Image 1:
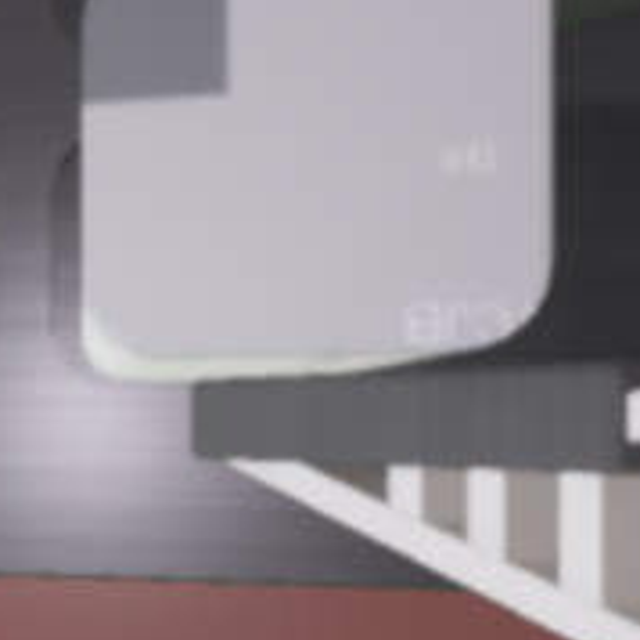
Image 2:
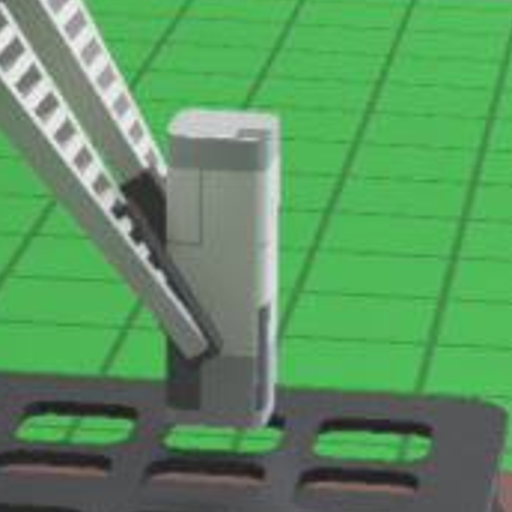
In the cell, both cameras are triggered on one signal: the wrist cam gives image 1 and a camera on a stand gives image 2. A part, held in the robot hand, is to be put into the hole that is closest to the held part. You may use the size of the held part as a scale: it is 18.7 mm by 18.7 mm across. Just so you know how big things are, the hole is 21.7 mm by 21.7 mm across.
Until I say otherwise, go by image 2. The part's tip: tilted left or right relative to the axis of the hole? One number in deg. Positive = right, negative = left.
0
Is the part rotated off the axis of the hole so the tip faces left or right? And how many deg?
0°
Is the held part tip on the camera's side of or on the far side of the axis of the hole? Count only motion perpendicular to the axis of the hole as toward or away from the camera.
Far side
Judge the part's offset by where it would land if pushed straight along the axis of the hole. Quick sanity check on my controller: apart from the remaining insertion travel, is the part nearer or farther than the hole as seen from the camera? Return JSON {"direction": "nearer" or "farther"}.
{"direction": "farther"}
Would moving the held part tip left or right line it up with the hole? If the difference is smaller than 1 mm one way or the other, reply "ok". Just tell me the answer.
ok
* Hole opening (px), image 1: (189, 257)
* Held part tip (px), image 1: (204, 267)
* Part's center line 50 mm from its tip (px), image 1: (290, 158)
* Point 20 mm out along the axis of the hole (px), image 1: (209, 226)
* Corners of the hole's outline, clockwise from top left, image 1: (52, 133), (335, 116), (334, 387), (52, 389)
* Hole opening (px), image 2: (223, 429)
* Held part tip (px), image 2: (220, 411)
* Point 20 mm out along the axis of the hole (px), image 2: (225, 327)
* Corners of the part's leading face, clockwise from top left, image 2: (177, 392), (276, 397), (263, 430), (161, 425)
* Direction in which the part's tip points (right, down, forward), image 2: [-0.05, 0.95, 0.30]
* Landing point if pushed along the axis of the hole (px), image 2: (219, 427)
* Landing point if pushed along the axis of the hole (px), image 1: (201, 271)
